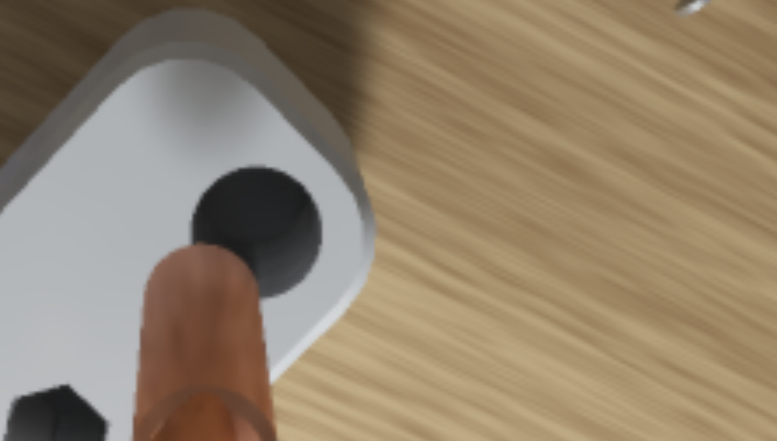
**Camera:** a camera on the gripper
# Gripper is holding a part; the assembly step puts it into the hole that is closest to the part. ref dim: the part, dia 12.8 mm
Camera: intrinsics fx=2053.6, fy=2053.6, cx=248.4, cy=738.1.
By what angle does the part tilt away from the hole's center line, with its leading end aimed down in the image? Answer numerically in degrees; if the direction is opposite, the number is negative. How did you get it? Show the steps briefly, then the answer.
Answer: Leading end at (201, 299)
30 mm back along its center line: (203, 376)
If it were straight, that would be at (199, 373)
The difference has a component of 2.3 px down in the image
At about 10.07 px/mm, that's 2.3 / 10.07 = 0.2 mm
Its tail end leans asin(0.2 / 30) = 0° that way
Final answer: 0

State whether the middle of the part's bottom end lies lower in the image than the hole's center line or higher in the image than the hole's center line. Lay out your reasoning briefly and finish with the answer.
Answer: Leading end at (201, 299), hole at (256, 233)
Gap along the axis ≈ 9.9 mm
Pushed straight in, it lands at (202, 278)
Its miss has a component of 44.8 px down in the image
Scale that way ≈ 8.79 px/mm
Offset = 44.8 / 8.79 = 5.1 mm
Final answer: lower

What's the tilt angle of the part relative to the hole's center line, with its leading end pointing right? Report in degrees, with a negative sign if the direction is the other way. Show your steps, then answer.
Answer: Leading end at (201, 299)
30 mm back along its center line: (203, 376)
If it were straight, that would be at (199, 373)
The difference has a component of 3.7 px right
At about 10.3 px/mm, that's 3.7 / 10.3 = 0.4 mm
Its tail end leans asin(0.4 / 30) = 1° that way, so its leading end points left
Final answer: -1

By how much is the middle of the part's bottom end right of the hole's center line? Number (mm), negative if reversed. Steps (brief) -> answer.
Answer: Leading end at (201, 299), hole at (256, 233)
Gap along the axis ≈ 9.9 mm
Pushed straight in, it lands at (202, 278)
Its miss has a component of 54.5 px left
Scale that way ≈ 8.77 px/mm
Offset = 54.5 / 8.77 = 6.2 mm
Final answer: -6.2

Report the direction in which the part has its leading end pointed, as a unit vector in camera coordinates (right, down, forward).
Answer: [-0.03, -0.44, 0.90]

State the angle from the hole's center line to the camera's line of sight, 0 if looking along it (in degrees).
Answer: 12

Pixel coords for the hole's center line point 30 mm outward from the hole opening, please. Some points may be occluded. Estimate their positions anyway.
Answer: (261, 297)

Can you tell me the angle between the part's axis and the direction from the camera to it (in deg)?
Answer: 14
